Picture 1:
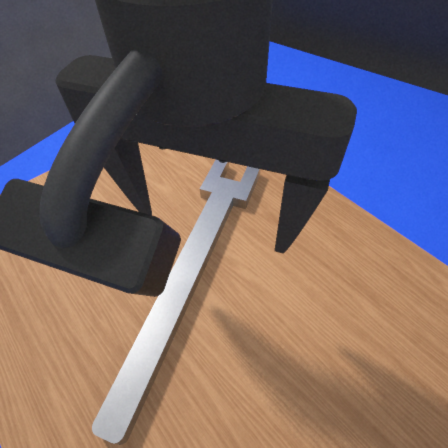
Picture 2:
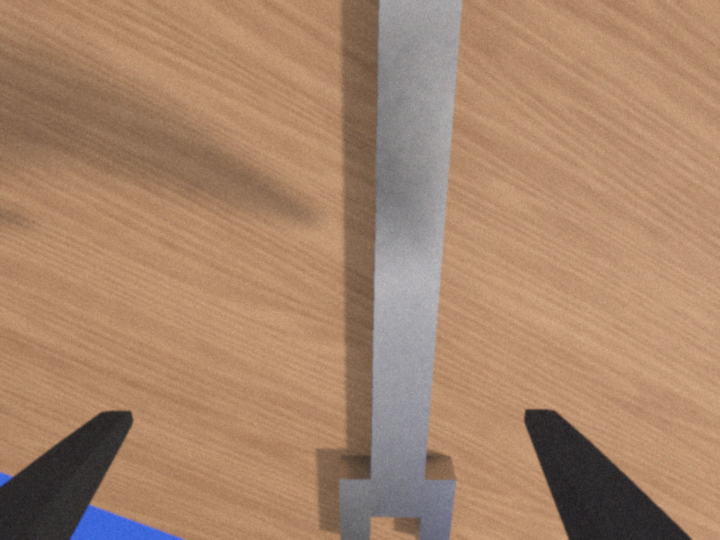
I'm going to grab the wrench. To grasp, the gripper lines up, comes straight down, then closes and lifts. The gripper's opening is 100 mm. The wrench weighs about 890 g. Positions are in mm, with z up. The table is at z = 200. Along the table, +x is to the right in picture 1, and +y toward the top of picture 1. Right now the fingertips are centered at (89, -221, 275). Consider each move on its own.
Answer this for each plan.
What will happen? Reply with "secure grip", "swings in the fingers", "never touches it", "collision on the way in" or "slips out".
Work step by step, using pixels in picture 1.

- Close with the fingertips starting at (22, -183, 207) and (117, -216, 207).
Open fingertips: (147, 242) and (244, 270)
Their height above the table: 7 mm
Way in: clear.
The fingers overlap it by 7 mm from their tips.
Width at the pads: 23 mm
Once gripped, the pads press on it head-on.
Weight: about 890 g
Center of mass: (195, 255), 1 mm horizontally from the middle of where it's gripped
The pads can hold that.
Answer: secure grip

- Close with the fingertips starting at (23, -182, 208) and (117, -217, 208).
Open fingertips: (148, 241) and (244, 270)
Their height above the table: 8 mm
Way in: clear.
The fingers overlap it by 6 mm from their tips.
Width at the pads: 24 mm
Once gripped, the pads press on it head-on.
Weight: about 890 g
Center of mass: (195, 255), 0 mm horizontally from the middle of where it's gripped
The pads can hold that.
Answer: secure grip
